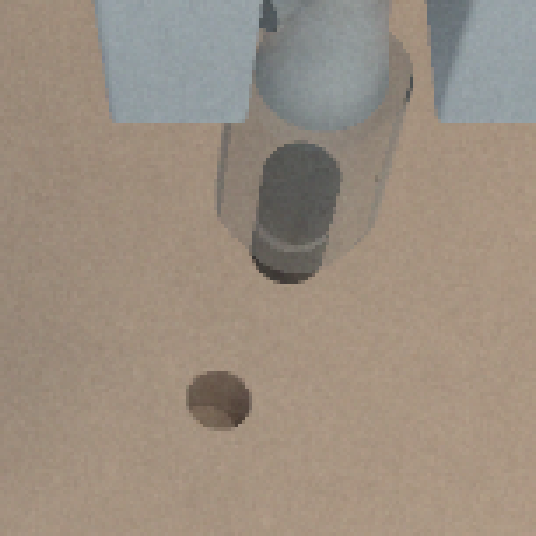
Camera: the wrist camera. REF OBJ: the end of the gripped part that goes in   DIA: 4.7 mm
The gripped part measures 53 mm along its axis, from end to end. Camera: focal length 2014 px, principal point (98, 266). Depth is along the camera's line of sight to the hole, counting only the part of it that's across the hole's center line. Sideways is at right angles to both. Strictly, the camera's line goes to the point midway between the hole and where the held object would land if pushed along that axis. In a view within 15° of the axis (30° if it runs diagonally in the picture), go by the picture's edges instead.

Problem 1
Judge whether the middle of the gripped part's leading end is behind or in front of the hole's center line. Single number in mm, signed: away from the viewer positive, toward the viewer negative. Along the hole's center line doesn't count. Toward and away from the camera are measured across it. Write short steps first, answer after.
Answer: Tip at (287, 252), hole at (219, 399)
Gap along the axis ≈ 29.9 mm
Pushed straight in, it lands at (220, 427)
Its miss has a component of 26.4 px toward the viewer
Scale that way ≈ 11.71 px/mm
Offset = 26.4 / 11.71 = 2.3 mm
So: -2.3

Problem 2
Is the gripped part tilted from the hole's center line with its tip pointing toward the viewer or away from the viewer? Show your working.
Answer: Tip at (287, 252)
20 mm back along its center line: (317, 93)
If it were straight, that would be at (349, 89)
The difference has a component of 13.6 px toward the viewer
At about 15.04 px/mm, that's 13.6 / 15.04 = 0.9 mm
Its tail end leans asin(0.9 / 20) = 3° that way, so its tip points away from the viewer
So: Away

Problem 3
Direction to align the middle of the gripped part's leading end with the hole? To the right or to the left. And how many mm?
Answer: 0.8 mm left

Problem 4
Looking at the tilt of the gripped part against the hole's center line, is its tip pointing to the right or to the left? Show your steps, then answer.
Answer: Tip at (287, 252)
20 mm back along its center line: (317, 93)
If it were straight, that would be at (349, 89)
The difference has a component of 28.9 px to the left
At about 18.03 px/mm, that's 28.9 / 18.03 = 1.6 mm
Its tail end leans asin(1.6 / 20) = 5° that way, so its tip points to the right
So: Right
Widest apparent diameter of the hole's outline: 65 px
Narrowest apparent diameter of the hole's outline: 58 px
